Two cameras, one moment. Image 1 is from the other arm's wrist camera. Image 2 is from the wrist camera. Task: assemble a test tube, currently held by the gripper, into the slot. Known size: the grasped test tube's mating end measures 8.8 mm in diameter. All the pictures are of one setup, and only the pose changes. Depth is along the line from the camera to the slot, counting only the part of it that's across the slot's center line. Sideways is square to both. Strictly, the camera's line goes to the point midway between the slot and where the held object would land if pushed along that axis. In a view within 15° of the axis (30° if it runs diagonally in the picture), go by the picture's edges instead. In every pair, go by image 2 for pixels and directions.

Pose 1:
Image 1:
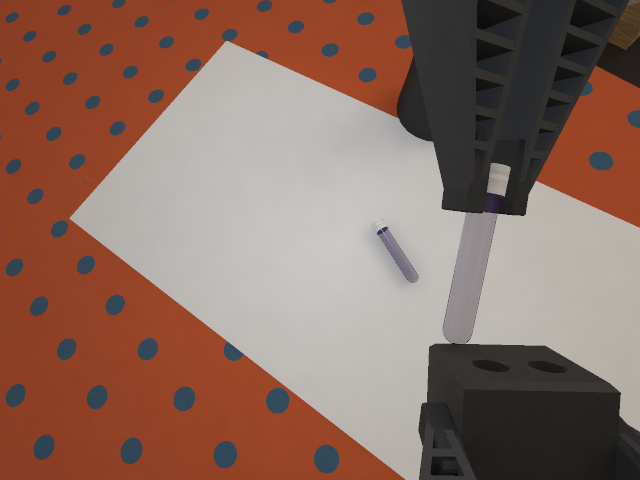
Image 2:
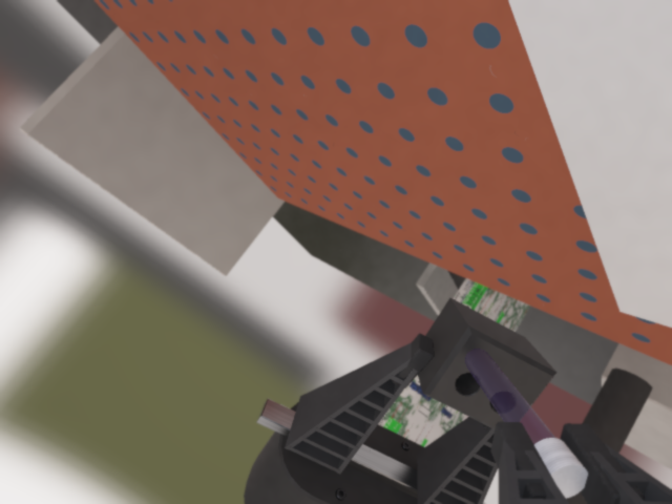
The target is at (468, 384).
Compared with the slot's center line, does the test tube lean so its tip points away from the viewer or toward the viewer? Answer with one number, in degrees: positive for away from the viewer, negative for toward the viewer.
-8

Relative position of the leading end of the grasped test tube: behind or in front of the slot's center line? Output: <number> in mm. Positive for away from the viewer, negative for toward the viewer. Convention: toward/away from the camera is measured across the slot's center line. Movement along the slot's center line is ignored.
-11.6

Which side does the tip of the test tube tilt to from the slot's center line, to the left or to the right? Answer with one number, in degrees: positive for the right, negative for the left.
-4
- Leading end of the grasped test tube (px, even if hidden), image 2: (473, 354)
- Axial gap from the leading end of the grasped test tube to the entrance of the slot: 1.9 mm

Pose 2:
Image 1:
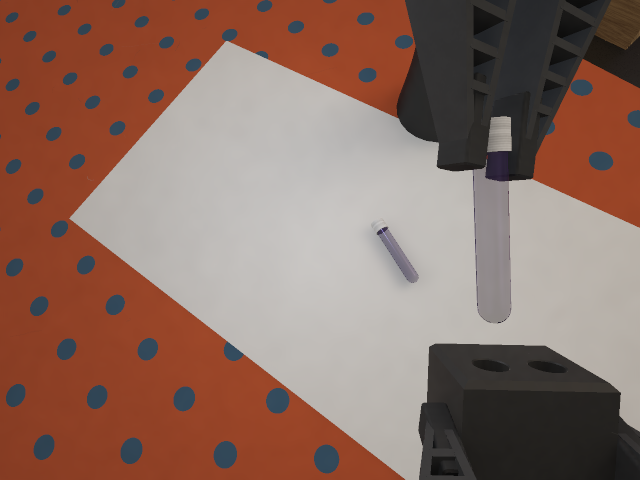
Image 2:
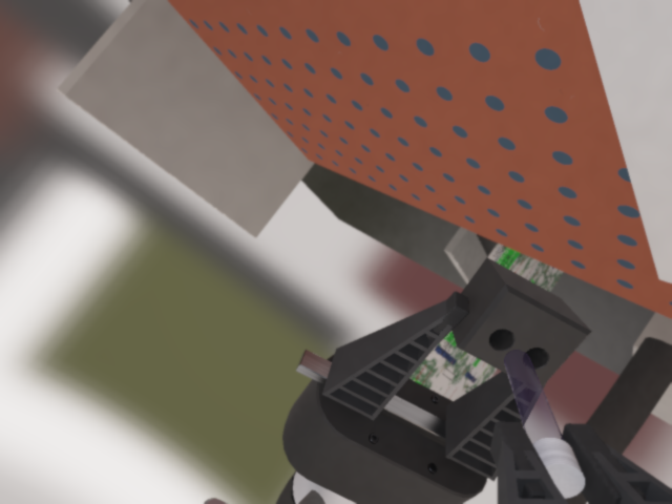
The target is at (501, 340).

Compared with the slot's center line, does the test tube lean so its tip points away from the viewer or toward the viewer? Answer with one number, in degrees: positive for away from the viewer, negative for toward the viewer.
3

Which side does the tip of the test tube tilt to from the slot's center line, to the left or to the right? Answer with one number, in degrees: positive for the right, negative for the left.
5
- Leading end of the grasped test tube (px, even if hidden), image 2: (515, 355)
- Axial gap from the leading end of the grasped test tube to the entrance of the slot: 11.6 mm

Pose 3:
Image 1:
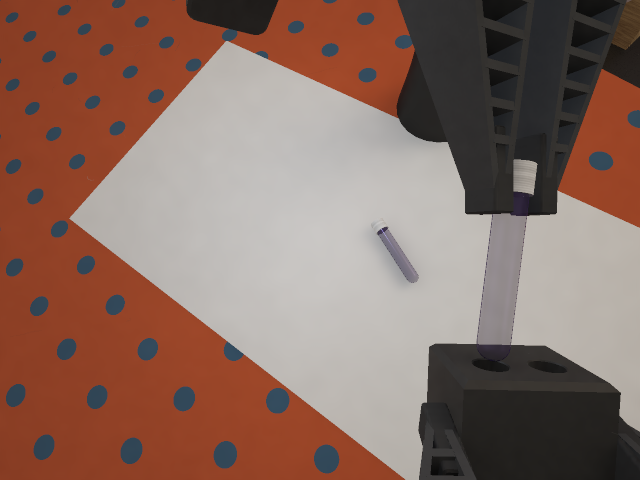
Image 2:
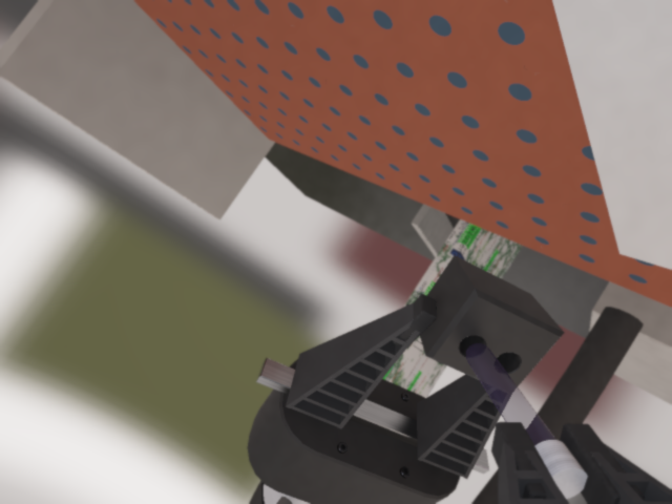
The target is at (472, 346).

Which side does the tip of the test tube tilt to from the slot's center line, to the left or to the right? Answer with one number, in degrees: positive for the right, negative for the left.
-6
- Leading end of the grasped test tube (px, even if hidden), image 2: (474, 348)
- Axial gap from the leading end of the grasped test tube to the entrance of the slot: 1.2 mm

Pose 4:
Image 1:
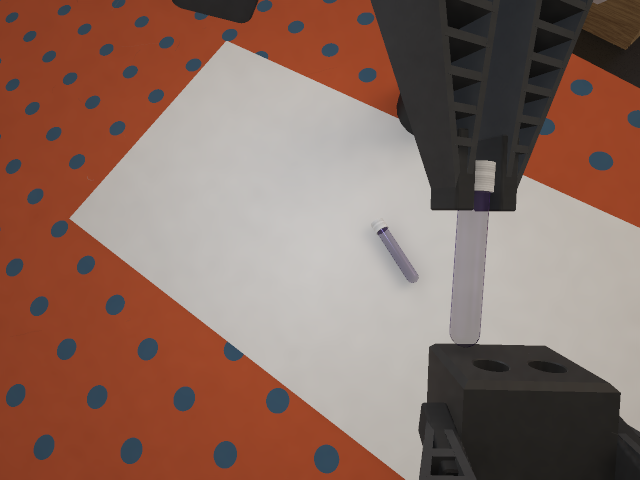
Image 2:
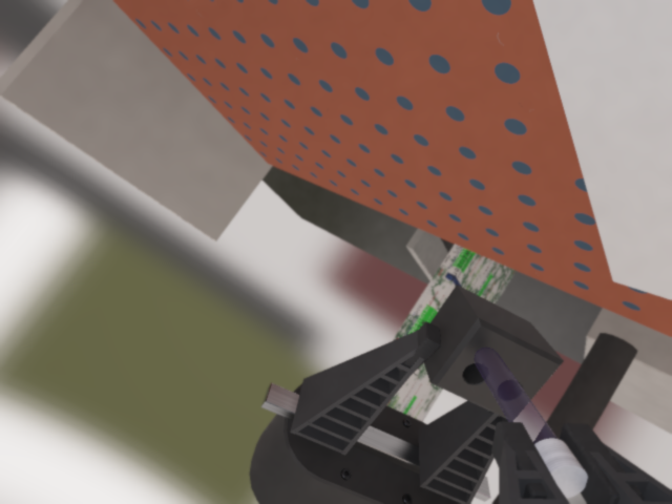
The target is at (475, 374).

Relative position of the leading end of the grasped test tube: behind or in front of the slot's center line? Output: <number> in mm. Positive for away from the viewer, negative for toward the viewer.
-8.6

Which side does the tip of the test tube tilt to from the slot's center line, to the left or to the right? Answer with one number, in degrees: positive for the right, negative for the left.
-2
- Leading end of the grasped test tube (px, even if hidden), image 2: (482, 353)
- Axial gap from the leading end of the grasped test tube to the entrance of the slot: 1.9 mm
